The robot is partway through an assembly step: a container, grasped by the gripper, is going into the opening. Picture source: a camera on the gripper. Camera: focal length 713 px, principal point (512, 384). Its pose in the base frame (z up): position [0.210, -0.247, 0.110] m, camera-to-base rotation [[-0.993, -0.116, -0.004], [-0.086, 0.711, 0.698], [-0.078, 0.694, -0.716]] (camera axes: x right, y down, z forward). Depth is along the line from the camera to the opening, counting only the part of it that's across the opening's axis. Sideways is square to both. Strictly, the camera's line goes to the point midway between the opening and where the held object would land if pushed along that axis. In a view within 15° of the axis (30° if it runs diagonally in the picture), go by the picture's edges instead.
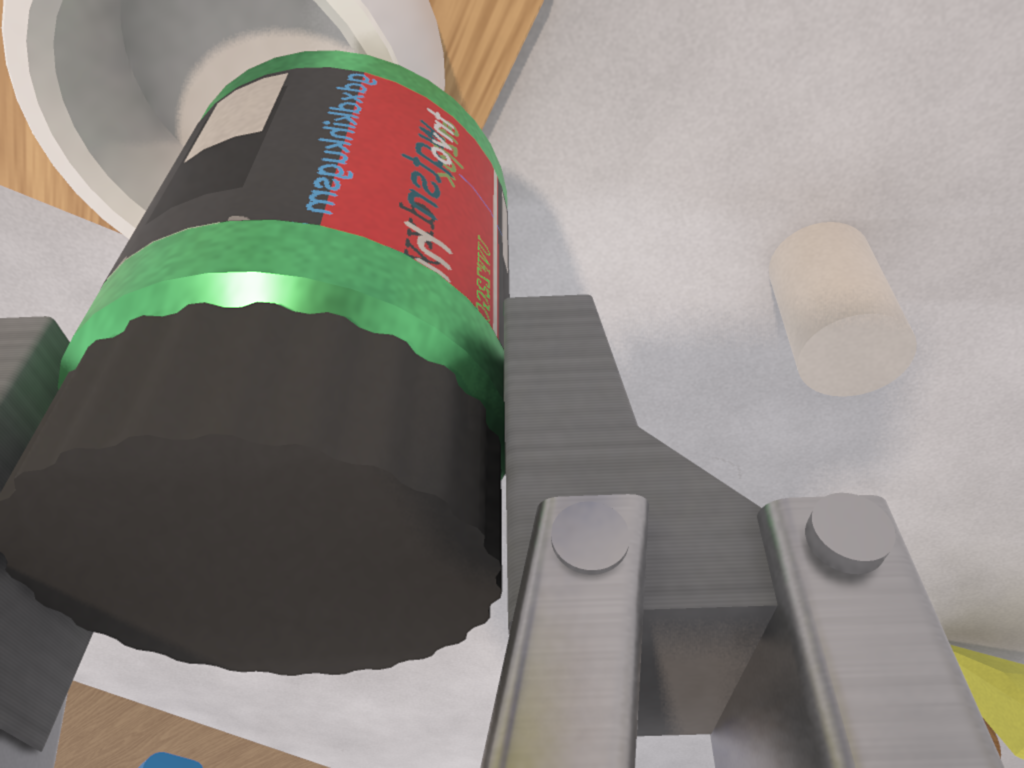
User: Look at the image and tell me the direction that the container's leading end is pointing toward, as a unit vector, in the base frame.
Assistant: [0.10, -0.04, -0.99]

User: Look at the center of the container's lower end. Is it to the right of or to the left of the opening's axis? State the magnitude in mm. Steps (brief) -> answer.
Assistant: Leading end at (355, 199), opening at (217, 128)
Gap along the axis ≈ 2.0 mm
Pushed straight in, it lands at (359, 191)
Its miss has a component of 153.4 px to the right
Scale that way ≈ 8.44 px/mm
Offset = 153.4 / 8.44 = 18.2 mm
Answer: 18.2 mm right

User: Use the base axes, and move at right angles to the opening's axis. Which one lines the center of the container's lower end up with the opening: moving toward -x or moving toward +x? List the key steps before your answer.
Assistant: Move to the right ≈ -18.2 mm, along [-0.83, 0.56, 0.00]
Move further from the camera ≈ 4.4 mm, along [0.56, 0.83, 0.00]
x: -18.2 × -0.83 + 4.4 × 0.56 = 17.6 mm
Answer: +x

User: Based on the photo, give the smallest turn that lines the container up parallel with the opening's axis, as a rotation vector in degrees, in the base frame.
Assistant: [3, 6, 0]

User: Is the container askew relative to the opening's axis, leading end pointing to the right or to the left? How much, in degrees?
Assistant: 6° left

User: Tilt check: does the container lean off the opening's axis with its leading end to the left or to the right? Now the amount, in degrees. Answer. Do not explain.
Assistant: 6° left

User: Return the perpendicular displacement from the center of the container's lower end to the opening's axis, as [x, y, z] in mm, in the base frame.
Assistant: [17.5, -6.5, 0.0]

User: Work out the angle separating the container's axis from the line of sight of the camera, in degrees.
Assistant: 34

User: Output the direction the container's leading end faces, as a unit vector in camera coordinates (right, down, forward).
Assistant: [-0.02, -0.73, 0.68]

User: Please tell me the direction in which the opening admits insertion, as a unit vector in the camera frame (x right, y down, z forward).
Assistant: [0.08, -0.69, 0.72]

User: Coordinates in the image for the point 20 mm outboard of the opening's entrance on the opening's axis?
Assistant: (147, 210)
